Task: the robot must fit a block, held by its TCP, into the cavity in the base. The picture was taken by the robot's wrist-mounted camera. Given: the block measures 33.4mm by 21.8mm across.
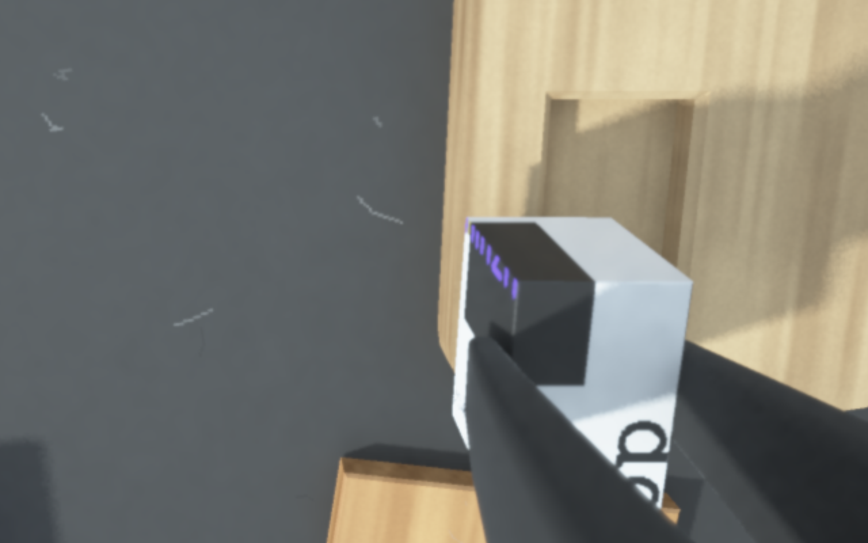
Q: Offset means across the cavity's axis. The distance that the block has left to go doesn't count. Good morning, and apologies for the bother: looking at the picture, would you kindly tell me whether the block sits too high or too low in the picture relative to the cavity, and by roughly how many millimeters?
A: Too low, by 15.6 mm
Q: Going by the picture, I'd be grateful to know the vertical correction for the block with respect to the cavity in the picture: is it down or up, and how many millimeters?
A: Up, 15.6 mm
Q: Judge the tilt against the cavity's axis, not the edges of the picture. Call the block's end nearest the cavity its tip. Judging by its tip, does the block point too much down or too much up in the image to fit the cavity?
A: up
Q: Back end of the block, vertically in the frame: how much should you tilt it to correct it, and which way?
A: 3°, up
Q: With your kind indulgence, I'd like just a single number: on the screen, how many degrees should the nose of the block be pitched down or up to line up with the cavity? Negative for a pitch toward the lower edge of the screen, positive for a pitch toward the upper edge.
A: -3°
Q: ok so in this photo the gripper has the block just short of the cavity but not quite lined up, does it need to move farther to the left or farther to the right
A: farther to the right
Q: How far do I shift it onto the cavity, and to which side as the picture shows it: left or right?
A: 16.7 mm to the right
